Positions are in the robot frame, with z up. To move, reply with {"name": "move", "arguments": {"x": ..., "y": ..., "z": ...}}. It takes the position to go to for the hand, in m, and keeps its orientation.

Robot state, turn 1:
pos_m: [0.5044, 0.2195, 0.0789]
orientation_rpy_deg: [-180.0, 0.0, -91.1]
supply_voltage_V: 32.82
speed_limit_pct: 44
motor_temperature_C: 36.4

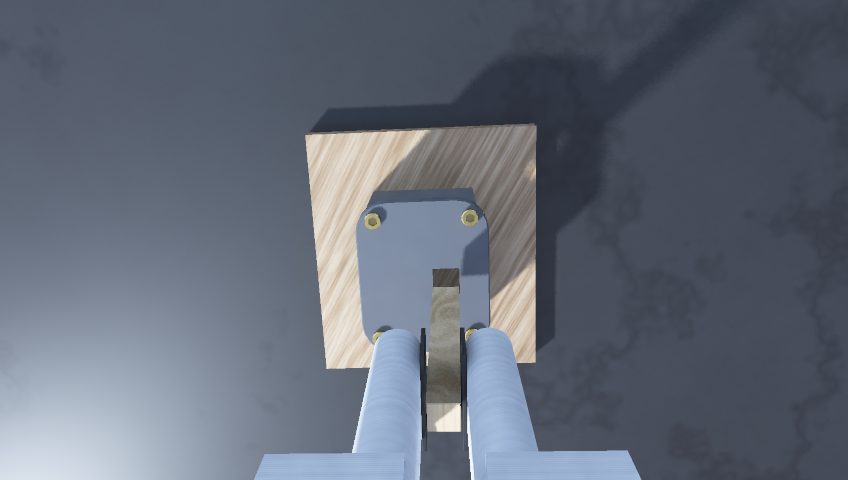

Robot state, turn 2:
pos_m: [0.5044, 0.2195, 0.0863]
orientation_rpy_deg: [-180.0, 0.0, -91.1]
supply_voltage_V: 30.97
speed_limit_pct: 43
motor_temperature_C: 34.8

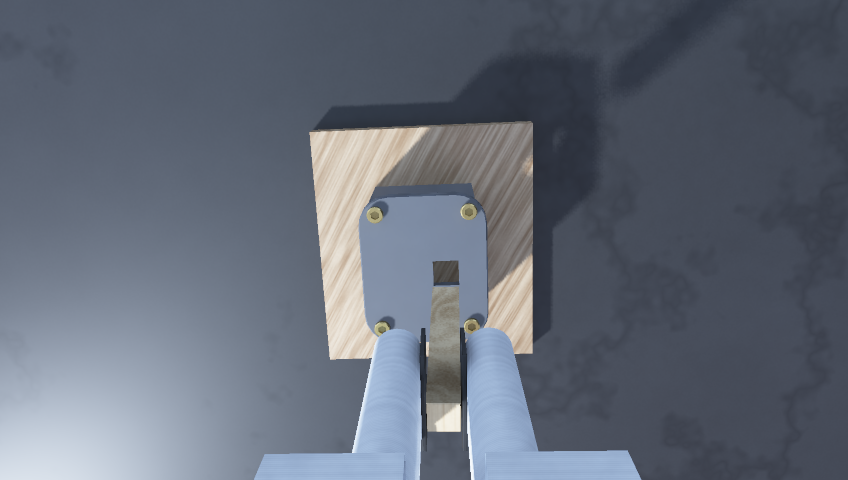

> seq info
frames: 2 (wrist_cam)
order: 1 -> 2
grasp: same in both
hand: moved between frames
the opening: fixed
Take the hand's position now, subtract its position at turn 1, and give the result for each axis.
[0.0000, 0.0000, 0.0074]

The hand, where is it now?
[0.5044, 0.2195, 0.0863]
